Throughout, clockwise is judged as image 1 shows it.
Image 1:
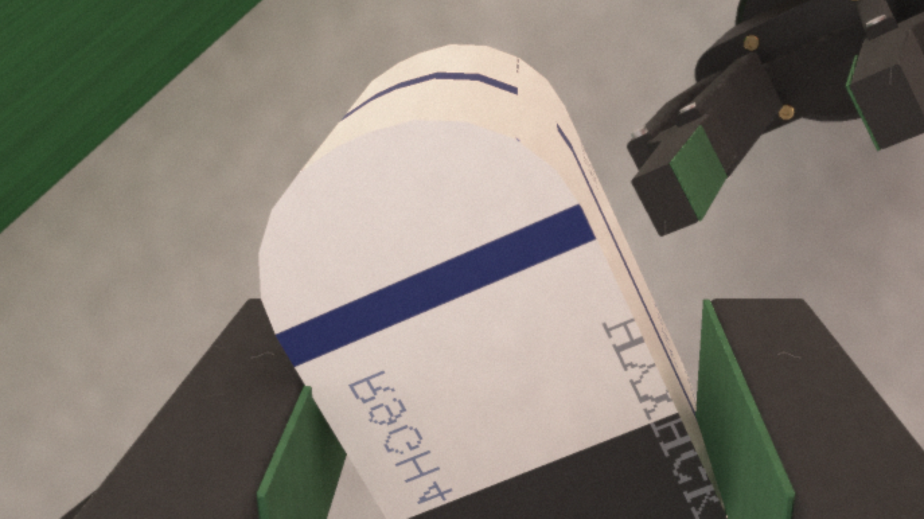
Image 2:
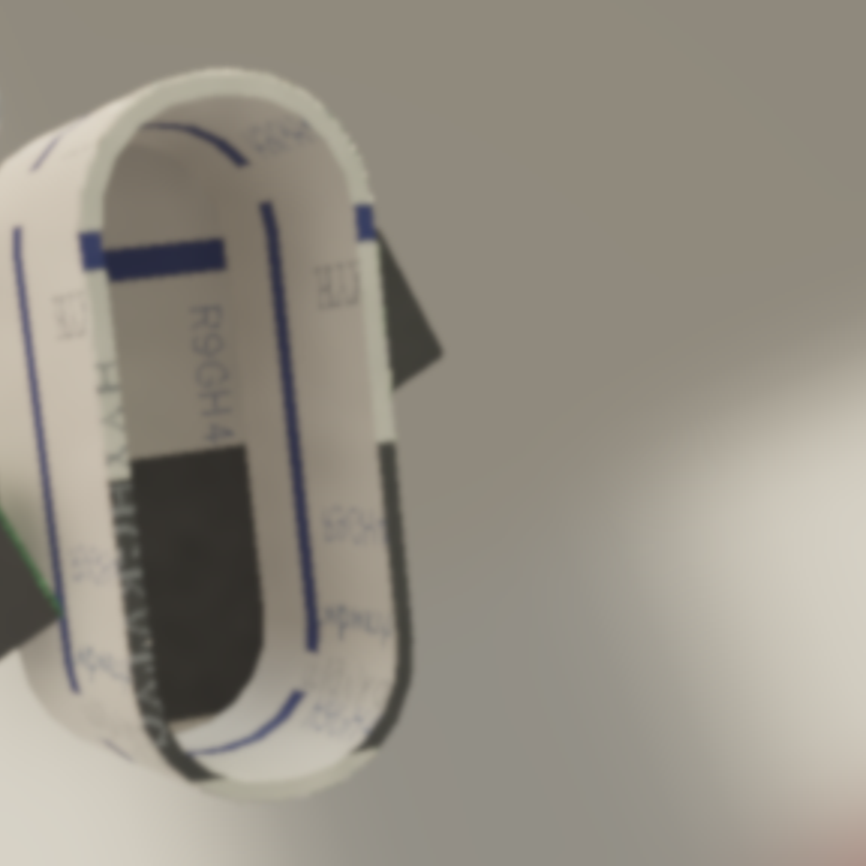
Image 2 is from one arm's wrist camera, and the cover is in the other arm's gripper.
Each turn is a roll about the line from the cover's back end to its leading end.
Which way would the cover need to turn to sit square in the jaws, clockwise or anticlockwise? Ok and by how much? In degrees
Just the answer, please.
25° clockwise
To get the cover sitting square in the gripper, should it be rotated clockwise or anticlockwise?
clockwise
